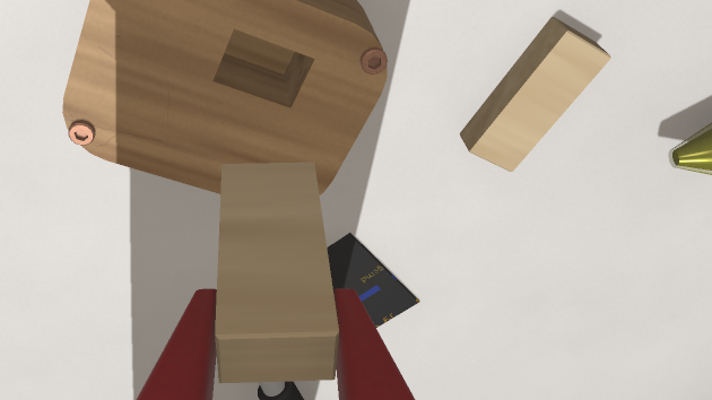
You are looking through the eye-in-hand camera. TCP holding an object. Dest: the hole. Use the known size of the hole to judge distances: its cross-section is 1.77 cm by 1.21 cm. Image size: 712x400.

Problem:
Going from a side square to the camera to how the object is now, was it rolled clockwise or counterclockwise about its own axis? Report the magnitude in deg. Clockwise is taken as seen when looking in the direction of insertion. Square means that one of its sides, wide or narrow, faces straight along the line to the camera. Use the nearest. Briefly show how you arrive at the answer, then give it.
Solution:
Across its tip, its midline runs from (225, 185) to (310, 183)
Square to the camera, that would run from (225, 186) to (310, 182)
So it's rolled about 2° clockwise
=> 2° clockwise
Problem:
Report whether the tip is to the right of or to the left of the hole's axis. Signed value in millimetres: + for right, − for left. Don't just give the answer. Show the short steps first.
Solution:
Tip at (268, 184), hole at (263, 70)
Gap along the axis ≈ 41.0 mm
Pushed straight in, it lands at (253, 70)
Its miss has a component of 10.2 px left
Scale that way ≈ 4.88 px/mm
Offset = 10.2 / 4.88 = 2.1 mm
=> -2.1
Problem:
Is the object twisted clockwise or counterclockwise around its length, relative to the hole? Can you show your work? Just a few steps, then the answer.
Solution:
Across its tip, its midline runs from (225, 185) to (310, 183)
Matched to the hole, that would run from (228, 171) to (306, 196)
So it's rolled about 23° counterclockwise
=> counterclockwise
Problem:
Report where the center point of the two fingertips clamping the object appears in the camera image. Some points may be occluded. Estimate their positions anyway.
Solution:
(275, 303)
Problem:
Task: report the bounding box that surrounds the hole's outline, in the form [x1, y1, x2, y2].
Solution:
[212, 28, 314, 108]
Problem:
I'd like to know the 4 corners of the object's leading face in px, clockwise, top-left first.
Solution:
(224, 164), (311, 162), (309, 203), (226, 205)
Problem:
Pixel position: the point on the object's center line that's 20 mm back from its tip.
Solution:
(272, 269)
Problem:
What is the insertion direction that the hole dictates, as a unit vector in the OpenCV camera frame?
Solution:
[-0.08, -0.61, 0.79]
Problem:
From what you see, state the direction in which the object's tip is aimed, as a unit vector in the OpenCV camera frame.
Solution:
[-0.04, -0.62, 0.78]
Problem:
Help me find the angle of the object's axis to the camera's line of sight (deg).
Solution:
35
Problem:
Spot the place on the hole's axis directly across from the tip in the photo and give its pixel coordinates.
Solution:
(281, 183)
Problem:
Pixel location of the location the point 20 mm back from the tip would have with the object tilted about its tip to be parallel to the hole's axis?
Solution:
(279, 268)
